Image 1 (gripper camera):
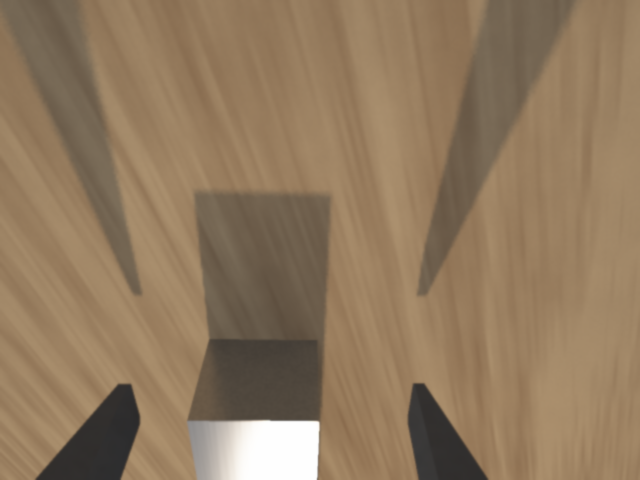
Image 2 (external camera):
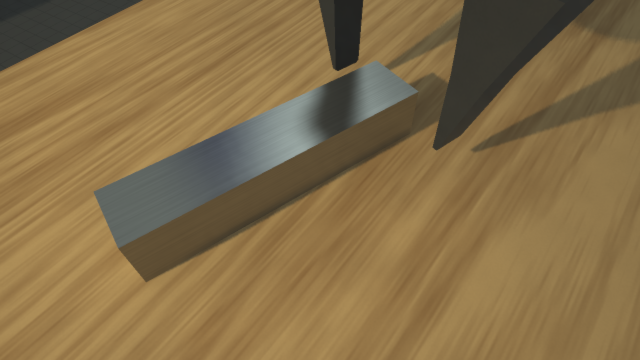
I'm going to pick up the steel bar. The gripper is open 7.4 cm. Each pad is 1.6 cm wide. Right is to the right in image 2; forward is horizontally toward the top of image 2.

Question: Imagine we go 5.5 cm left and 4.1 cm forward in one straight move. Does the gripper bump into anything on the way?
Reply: Yes
